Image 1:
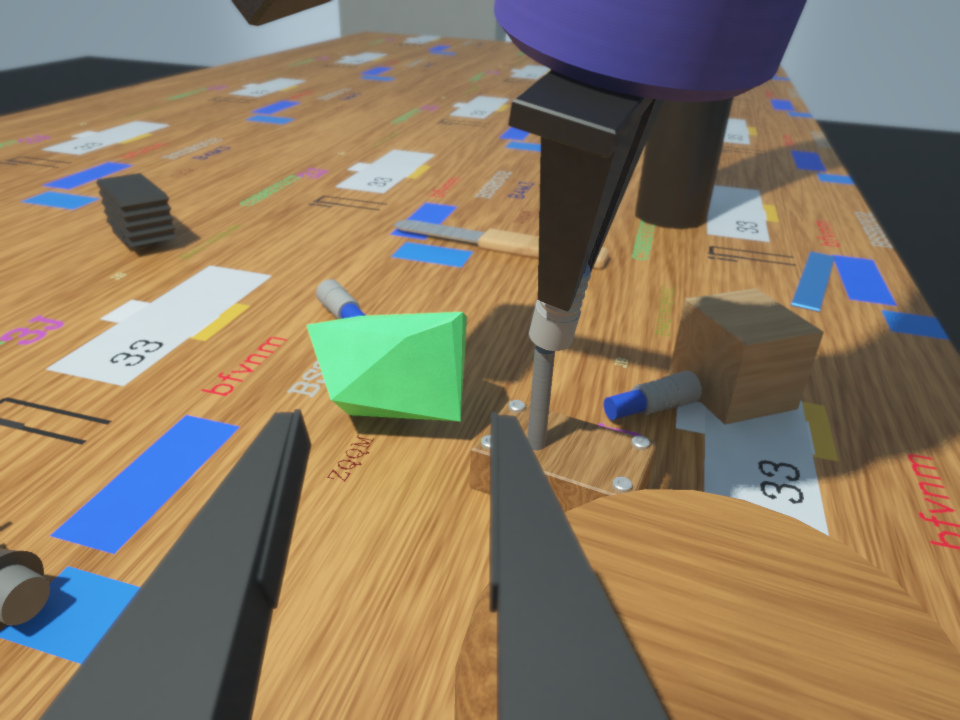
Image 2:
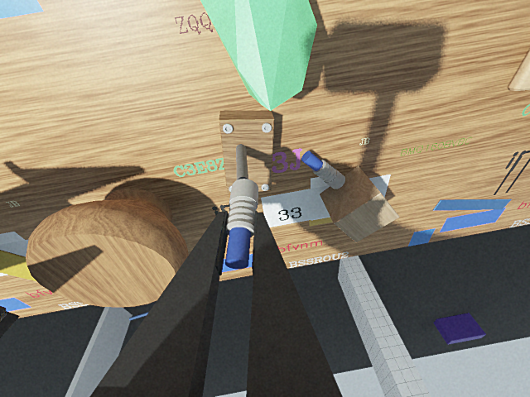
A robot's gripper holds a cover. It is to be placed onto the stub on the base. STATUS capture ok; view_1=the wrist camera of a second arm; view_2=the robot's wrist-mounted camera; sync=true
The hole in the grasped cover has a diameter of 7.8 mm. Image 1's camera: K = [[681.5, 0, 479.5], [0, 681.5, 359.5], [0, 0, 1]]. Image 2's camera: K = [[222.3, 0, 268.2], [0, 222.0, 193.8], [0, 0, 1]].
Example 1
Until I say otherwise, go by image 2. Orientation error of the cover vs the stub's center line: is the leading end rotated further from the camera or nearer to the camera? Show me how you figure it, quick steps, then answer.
Leading end at (245, 187)
30 mm back along its center line: (240, 232)
If it were straight, that would be at (247, 225)
The difference has a component of 7.6 px further from the camera
At about 1.43 px/mm, that's 7.6 / 1.43 = 5.3 mm
Its tail end leans asin(5.3 / 30) = 10° that way, so its leading end points nearer to the camera
Answer: Nearer
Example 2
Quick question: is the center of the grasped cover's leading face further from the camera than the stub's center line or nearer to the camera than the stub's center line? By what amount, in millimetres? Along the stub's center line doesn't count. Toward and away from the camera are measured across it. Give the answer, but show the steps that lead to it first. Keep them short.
Image 2: leading end at (245, 187), stub at (242, 181)
Image 1: leading end at (550, 336), stub at (545, 349)
Let g be the gap along the axis, d the offset away from image 2's camera, and s the offset to the right in image 2
s ≈ 1.3 mm
In image 2 it looks 3.5 mm out along the axis: 0.58 g + 0.82 d - 0.01 s = 3.5
In image 1 it looks 4.4 mm out along the axis: 0.86 g - 0.15 d + 0.48 s = 4.4
Solving: g = 4.6 mm, d = 1.0 mm
Answer: Further, 1.0 mm
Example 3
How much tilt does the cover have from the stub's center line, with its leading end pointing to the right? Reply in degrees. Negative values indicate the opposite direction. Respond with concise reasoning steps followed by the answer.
Leading end at (245, 187)
30 mm back along its center line: (240, 232)
If it were straight, that would be at (247, 225)
The difference has a component of 8.0 px to the left
At about 2.1 px/mm, that's 8.0 / 2.1 = 3.8 mm
Its tail end leans asin(3.8 / 30) = 7° that way, so its leading end points to the right
Answer: 7
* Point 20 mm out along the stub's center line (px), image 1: (550, 298)
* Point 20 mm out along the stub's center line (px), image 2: (243, 204)
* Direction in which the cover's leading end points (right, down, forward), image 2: [0.01, -0.75, 0.66]
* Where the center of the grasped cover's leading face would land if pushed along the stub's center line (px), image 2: (245, 183)
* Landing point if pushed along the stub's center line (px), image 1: (549, 348)
